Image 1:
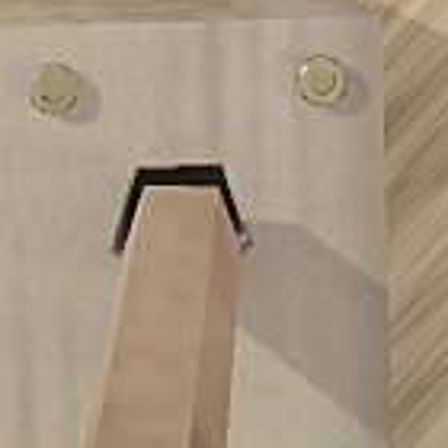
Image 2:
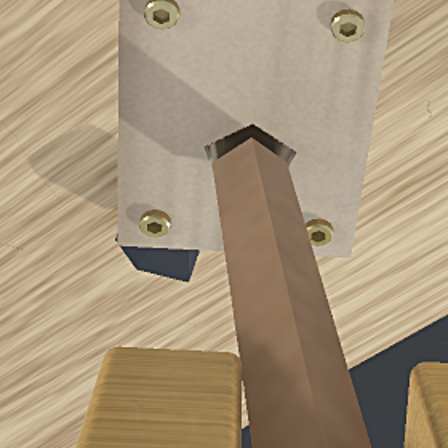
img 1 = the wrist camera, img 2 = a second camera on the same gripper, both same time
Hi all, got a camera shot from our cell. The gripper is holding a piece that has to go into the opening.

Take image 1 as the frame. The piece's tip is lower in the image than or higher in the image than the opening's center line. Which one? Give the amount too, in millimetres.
0.0 mm
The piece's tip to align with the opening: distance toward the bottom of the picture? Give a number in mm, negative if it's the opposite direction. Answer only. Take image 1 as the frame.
0.0
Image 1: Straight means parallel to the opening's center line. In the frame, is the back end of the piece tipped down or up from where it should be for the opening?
down
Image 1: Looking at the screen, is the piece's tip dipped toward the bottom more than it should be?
No
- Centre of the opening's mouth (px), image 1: [181, 225]
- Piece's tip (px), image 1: [182, 231]
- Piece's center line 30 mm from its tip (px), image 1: [154, 430]
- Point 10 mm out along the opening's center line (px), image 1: [187, 251]
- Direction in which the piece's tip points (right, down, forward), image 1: [0.10, -0.28, 0.95]
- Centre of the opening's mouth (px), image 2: [249, 160]
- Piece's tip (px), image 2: [248, 173]
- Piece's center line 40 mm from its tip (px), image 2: [292, 377]
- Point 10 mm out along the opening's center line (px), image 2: [246, 214]
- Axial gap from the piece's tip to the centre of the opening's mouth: 2.6 mm
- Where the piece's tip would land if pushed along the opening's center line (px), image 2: [249, 160]
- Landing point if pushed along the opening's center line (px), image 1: [181, 225]
